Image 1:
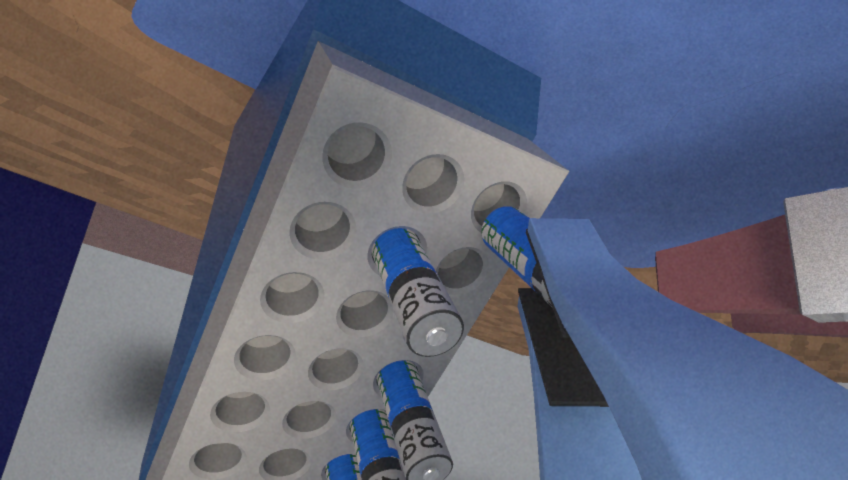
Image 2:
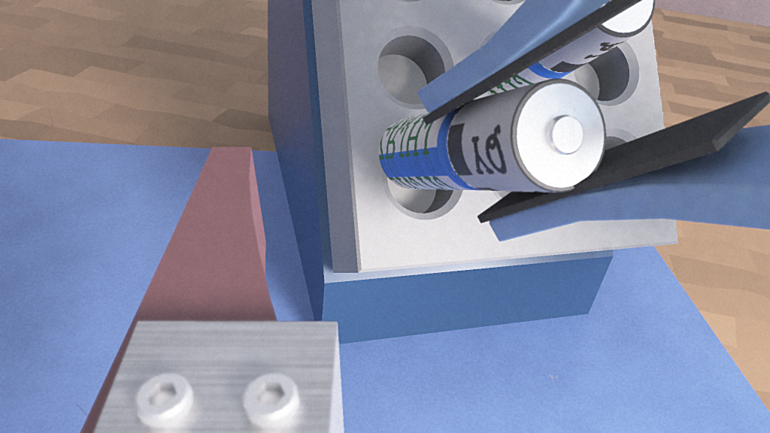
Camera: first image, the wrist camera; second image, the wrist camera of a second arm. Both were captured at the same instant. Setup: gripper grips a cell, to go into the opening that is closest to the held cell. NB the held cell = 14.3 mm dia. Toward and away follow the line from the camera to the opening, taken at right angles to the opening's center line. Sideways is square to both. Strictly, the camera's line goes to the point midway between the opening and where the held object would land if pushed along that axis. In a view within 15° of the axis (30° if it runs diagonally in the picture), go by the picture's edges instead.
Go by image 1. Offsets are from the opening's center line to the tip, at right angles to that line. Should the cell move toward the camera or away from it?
toward
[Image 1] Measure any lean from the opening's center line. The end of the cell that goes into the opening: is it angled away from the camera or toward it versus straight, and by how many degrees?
Away from the camera, 7°
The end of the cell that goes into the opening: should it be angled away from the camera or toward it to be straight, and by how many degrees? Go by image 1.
Toward the camera, 7°
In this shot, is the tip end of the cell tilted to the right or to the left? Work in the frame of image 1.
It's tilted to the left.
